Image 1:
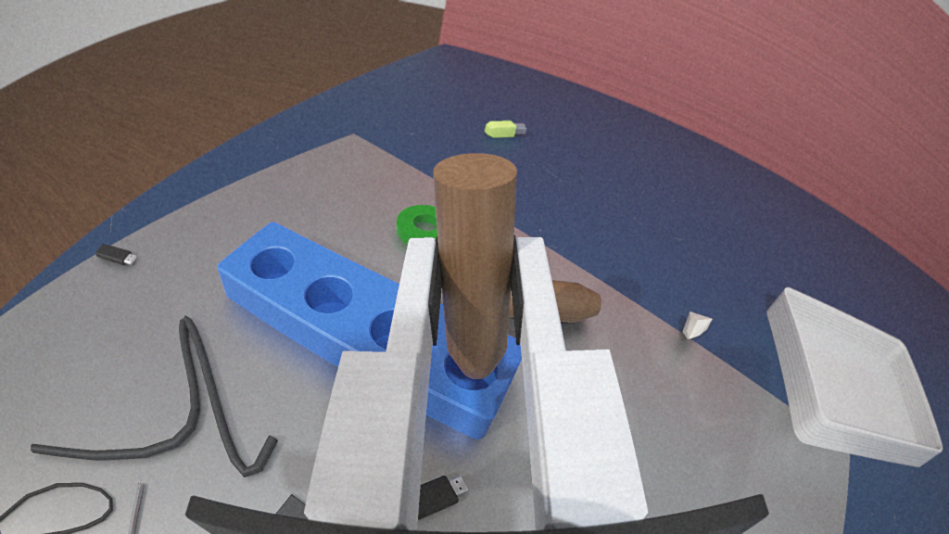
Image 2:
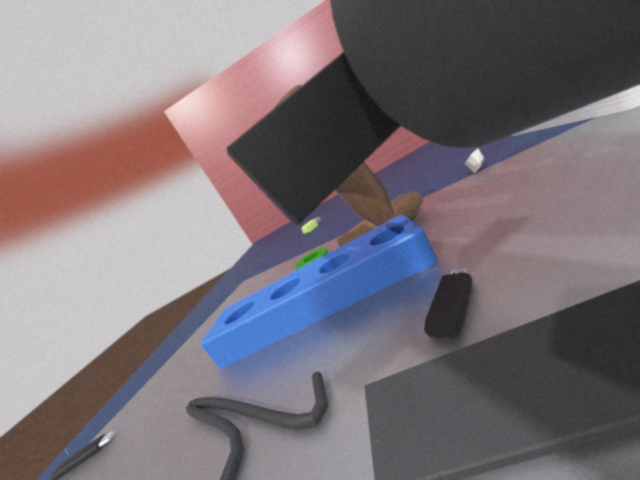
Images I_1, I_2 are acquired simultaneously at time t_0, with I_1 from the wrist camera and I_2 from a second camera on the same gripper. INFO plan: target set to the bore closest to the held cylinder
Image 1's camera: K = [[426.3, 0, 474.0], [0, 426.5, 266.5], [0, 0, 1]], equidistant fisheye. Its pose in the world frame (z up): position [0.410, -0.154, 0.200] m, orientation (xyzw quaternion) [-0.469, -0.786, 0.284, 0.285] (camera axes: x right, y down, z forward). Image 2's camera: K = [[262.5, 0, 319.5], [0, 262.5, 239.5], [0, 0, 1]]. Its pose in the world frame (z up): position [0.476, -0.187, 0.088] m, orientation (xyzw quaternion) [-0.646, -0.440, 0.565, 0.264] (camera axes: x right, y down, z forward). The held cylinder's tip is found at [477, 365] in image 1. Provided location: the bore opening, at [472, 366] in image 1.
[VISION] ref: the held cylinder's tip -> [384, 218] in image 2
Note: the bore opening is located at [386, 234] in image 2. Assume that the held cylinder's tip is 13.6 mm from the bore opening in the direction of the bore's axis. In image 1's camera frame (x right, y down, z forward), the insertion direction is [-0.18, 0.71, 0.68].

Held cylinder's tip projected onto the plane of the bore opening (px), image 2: [393, 235]

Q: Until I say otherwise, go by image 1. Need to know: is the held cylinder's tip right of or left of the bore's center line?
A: Right

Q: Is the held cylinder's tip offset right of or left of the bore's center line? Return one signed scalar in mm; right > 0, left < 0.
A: 2.4
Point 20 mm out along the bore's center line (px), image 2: [373, 210]

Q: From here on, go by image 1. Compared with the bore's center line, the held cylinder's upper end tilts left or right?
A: Left

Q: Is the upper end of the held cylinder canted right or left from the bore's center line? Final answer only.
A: Left
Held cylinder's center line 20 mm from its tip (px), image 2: [366, 196]
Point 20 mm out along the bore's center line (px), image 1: [479, 342]

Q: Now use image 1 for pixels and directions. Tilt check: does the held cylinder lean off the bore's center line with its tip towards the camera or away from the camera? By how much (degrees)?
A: 1° towards

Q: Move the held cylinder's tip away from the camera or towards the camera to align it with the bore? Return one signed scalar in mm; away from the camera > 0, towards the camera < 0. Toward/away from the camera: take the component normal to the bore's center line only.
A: 8.4
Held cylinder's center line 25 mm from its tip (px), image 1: [477, 328]
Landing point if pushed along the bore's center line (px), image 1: [472, 381]
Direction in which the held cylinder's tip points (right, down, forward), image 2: [0.67, 0.72, 0.19]
